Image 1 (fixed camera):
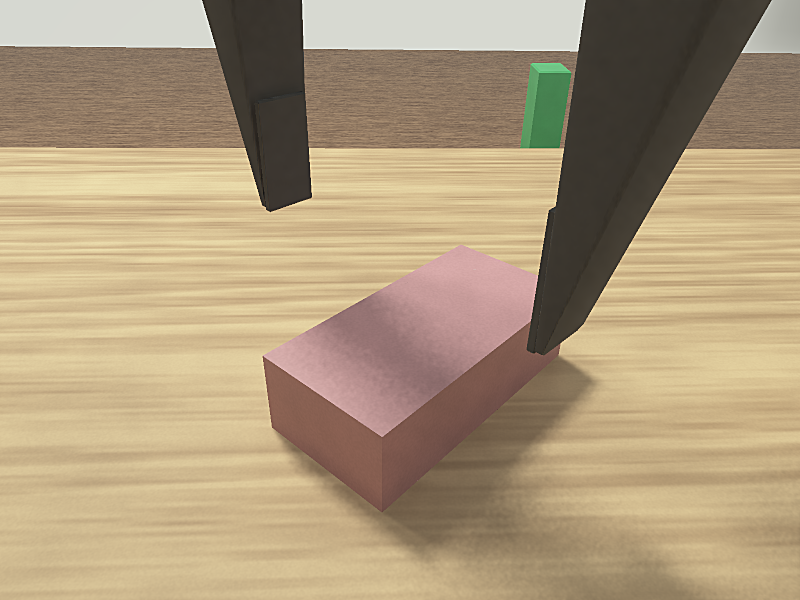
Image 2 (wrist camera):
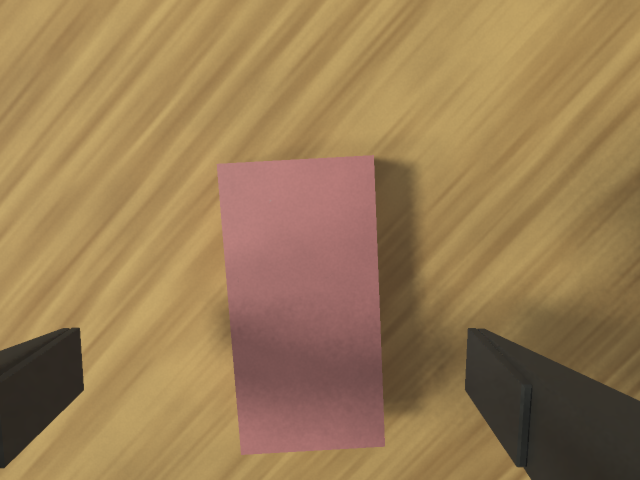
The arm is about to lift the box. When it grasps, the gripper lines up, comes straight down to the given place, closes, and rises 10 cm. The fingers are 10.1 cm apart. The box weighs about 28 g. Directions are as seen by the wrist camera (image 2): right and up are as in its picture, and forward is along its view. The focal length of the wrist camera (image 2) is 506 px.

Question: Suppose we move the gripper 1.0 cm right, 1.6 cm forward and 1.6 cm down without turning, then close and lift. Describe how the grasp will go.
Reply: The fingers miss it, and close on air.
